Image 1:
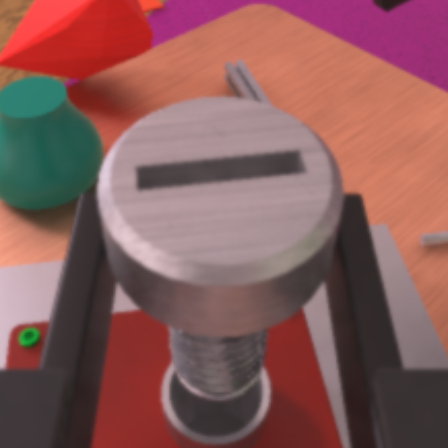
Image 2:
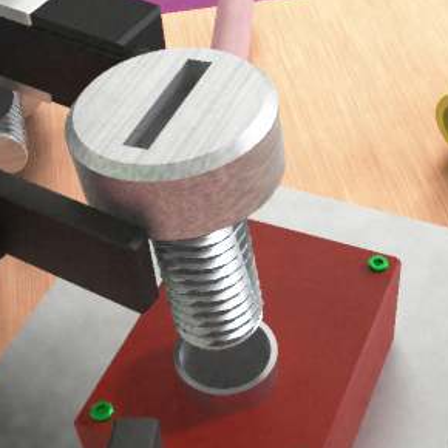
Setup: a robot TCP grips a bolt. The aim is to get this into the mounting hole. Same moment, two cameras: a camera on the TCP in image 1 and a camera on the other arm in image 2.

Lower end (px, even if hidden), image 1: (218,355)
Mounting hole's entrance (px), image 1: (216,388)
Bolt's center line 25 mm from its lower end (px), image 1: (219,289)
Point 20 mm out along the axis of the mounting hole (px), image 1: (215,335)
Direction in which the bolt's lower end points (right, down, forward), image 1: [-0.01, 0.76, 0.65]
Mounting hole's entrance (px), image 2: (225,351)
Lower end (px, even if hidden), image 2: (219,317)
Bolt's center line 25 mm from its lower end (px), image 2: (200,236)
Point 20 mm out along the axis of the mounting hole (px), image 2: (218,295)
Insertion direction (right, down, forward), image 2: [0.00, 0.67, 0.74]
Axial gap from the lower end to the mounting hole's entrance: 13.1 mm
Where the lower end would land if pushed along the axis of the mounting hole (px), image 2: (224,352)
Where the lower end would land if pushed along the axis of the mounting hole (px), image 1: (218,389)
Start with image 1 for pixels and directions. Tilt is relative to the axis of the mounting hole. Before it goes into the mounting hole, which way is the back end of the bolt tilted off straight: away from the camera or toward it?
The back end is tilted 5° toward the camera.
